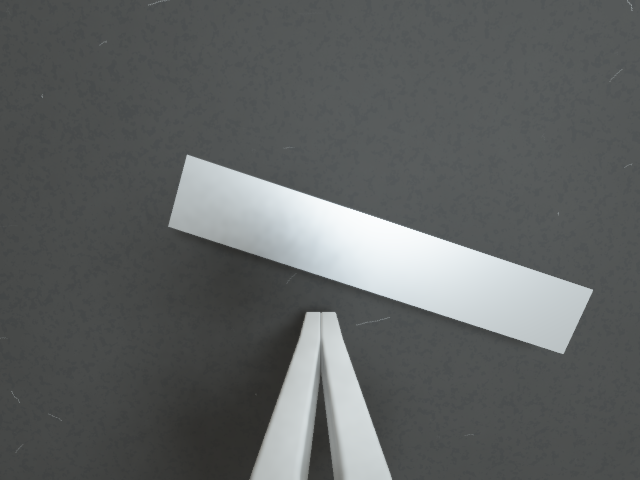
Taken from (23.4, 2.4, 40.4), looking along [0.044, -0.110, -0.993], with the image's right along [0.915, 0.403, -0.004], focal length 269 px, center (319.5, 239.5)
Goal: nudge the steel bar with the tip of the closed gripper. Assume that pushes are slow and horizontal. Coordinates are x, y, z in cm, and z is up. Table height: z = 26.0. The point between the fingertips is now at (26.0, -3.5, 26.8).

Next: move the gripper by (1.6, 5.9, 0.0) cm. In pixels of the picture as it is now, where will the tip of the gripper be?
(396, 240)

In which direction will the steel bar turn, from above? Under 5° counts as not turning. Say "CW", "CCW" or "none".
none
